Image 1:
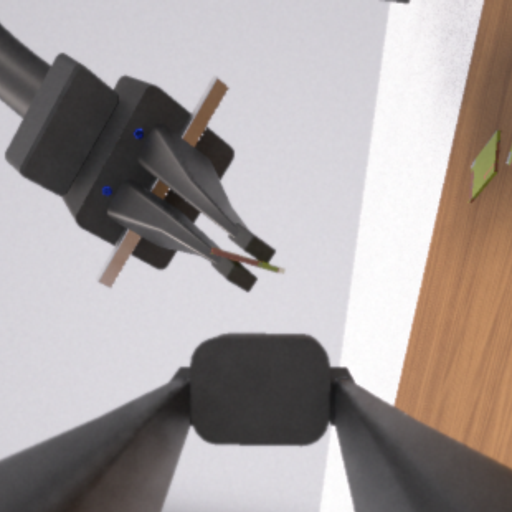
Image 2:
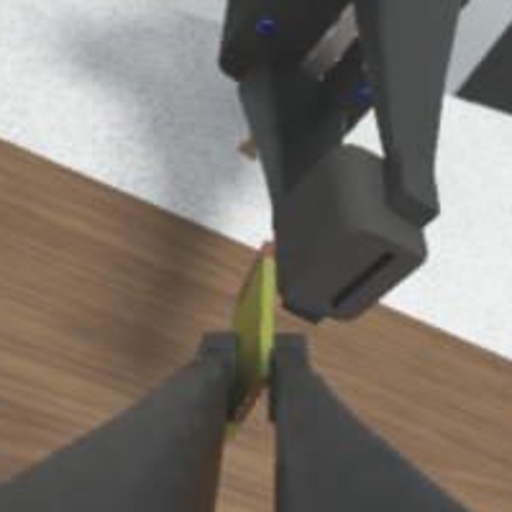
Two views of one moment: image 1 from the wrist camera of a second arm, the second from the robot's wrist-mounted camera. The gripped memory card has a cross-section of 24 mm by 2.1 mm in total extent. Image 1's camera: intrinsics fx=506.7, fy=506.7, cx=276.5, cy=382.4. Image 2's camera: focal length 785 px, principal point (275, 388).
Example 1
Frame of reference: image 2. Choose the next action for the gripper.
Tilt the gripped memory card's back end 5 deg right, pivoting on its leading end. Roll it 16 deg clockwise, as seen from its back end. Move the gripped memory card 24.2 mm right and 32.8 mm farther from the camera. Then push it straight in.

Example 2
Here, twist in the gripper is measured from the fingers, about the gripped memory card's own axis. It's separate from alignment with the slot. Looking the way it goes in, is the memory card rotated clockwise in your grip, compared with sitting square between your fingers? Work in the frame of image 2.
Yes

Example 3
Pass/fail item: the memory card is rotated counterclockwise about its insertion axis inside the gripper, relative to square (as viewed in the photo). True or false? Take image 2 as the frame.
False
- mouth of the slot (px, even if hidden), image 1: (266, 385)
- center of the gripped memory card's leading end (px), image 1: (244, 260)
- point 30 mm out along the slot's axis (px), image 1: (270, 373)
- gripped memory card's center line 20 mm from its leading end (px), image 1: (252, 261)
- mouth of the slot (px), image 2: (358, 282)
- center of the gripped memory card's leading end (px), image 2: (251, 277)
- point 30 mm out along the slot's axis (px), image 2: (373, 380)
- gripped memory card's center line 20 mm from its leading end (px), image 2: (247, 357)
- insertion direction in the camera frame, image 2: [-0.06, -0.85, 0.53]
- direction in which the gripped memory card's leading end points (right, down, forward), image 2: [0.02, -0.85, 0.53]
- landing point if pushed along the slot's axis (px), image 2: (246, 201)
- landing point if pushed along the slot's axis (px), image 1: (237, 253)
